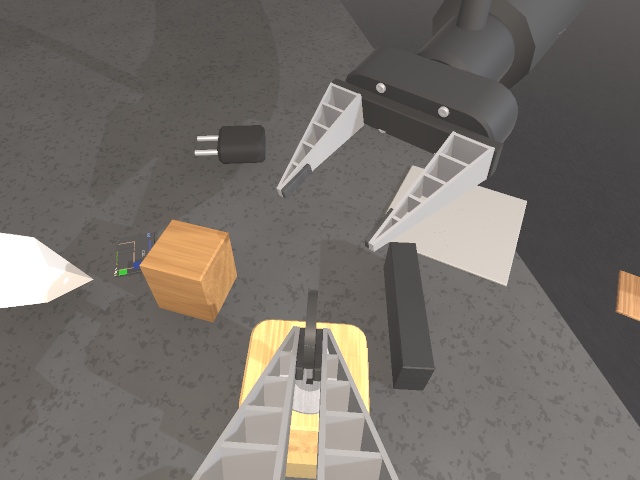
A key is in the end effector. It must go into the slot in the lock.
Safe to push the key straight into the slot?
Yes. It's lined up and straight, so guide it straight in.

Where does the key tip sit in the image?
(309, 371)

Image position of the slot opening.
(310, 373)

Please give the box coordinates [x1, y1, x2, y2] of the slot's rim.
[306, 362, 314, 384]

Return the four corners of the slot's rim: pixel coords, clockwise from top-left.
(307, 362), (314, 363), (312, 384), (306, 384)

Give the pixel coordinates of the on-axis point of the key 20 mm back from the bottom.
(310, 347)

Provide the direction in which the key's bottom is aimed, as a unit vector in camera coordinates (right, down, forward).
[-0.02, 0.66, 0.75]

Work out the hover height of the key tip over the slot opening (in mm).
1.8

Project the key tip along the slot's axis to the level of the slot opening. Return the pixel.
(309, 373)

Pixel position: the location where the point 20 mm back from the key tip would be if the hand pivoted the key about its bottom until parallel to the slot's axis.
(310, 347)

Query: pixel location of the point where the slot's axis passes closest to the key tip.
(310, 371)
